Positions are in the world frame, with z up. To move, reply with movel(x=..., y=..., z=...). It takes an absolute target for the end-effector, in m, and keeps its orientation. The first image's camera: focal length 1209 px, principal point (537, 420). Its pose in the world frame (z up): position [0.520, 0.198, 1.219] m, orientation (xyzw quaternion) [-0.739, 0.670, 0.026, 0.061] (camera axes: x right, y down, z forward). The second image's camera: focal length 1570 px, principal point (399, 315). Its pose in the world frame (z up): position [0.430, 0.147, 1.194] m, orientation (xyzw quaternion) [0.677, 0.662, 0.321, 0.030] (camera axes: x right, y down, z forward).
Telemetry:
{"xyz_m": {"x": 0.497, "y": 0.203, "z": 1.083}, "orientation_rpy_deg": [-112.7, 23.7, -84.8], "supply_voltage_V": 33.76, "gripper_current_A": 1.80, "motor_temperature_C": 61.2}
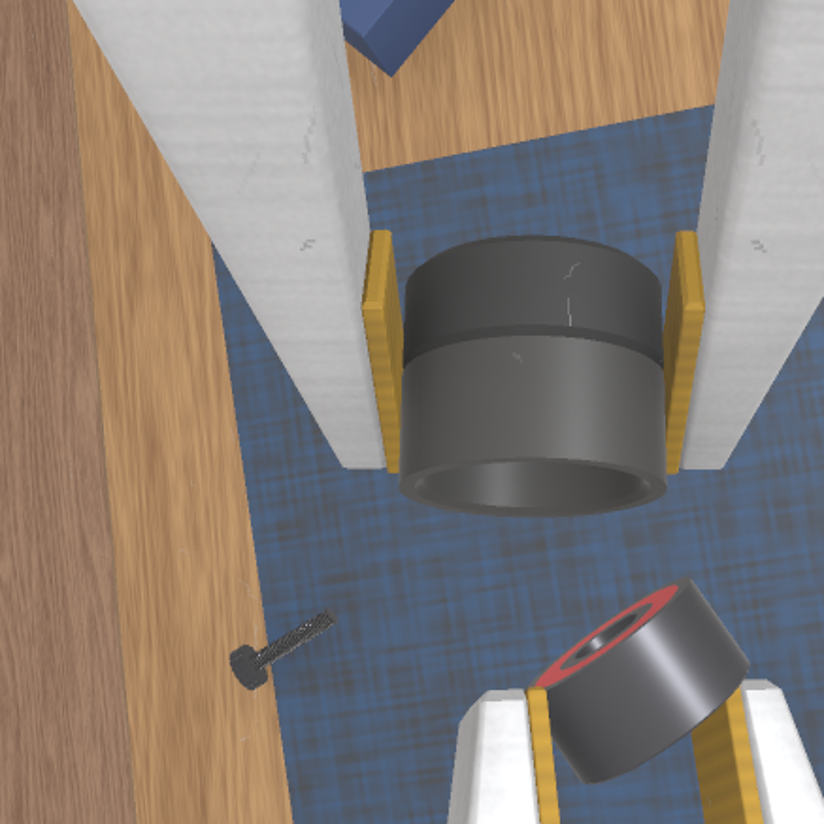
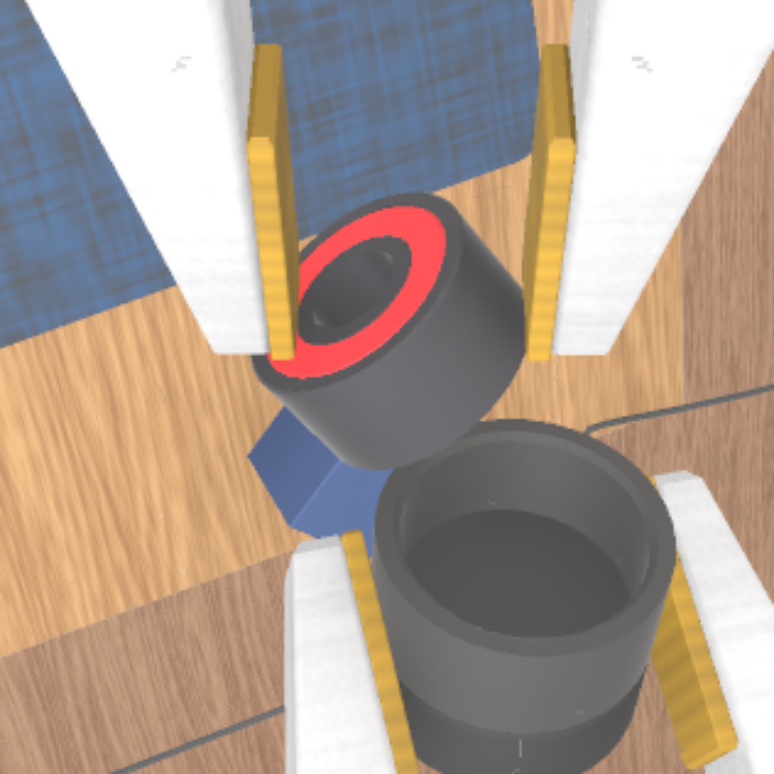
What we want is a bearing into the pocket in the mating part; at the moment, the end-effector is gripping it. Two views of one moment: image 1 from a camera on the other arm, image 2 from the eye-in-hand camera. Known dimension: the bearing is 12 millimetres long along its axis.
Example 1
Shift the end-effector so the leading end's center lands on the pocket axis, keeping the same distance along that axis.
movel(x=0.498, y=0.210, z=1.093)
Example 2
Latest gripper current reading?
1.80 A
